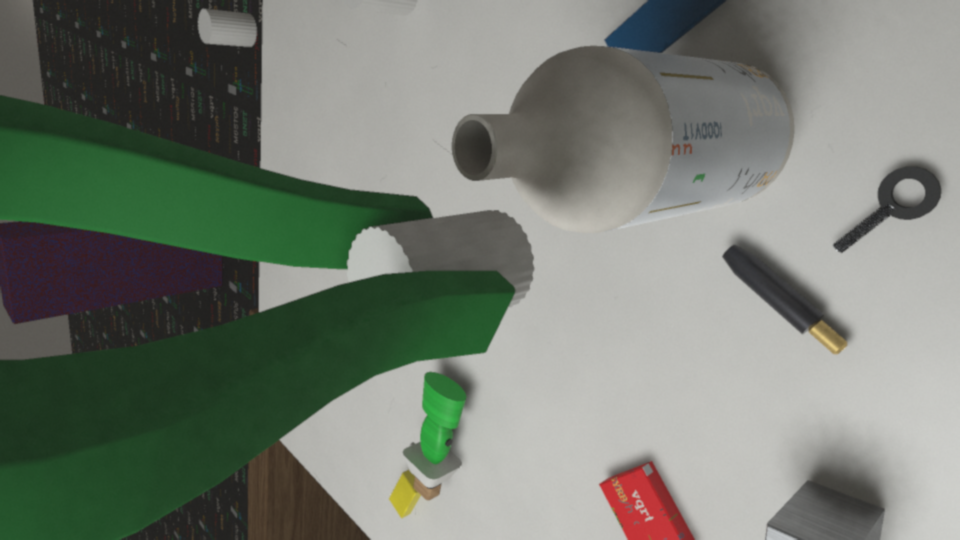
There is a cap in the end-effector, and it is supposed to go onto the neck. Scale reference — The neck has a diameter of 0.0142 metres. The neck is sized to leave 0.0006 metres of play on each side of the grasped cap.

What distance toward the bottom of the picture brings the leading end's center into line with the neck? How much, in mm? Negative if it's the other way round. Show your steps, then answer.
Leading end at [496, 259], neck at [472, 147]
Gap along the axis ≈ 0.1 mm
Pushed straight on, it lands at [497, 259]
Its miss has a component of 113.7 px toward the bottom of the picture
Scale that way ≈ 4.68 px/mm
Offset = 113.7 / 4.68 = 24.3 mm
Answer: -24.3
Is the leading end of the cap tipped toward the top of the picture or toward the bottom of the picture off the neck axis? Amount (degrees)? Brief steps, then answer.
Leading end at [496, 259]
10 mm back along its center line: [462, 267]
If it were straight, that would be at [462, 267]
The difference has a component of 0.0 px toward the top of the picture
At about 4.87 px/mm, that's 0.0 / 4.87 = 0.0 mm
Its tail end leans asin(0.0 / 10) = 0° that way
Answer: 0°
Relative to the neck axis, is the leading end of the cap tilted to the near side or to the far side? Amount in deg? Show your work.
If it were straight, the cap would be seen about 46° from end-on
It's seen about 46° from end-on
Its tail end leans 46 - 46 = 0°
Answer: 0°
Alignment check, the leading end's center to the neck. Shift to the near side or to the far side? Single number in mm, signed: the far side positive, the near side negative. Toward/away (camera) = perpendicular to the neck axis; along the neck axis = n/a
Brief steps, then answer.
Leading end at [496, 259], neck at [472, 147]
Gap along the axis ≈ 0.1 mm
Pushed straight on, it lands at [497, 259]
Its miss has a component of 9.5 px to the near side
Scale that way ≈ 3.25 px/mm
Offset = 9.5 / 3.25 = 2.9 mm
Answer: 2.9
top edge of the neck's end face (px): [468, 114]
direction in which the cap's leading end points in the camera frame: [0.72, -0.17, 0.68]
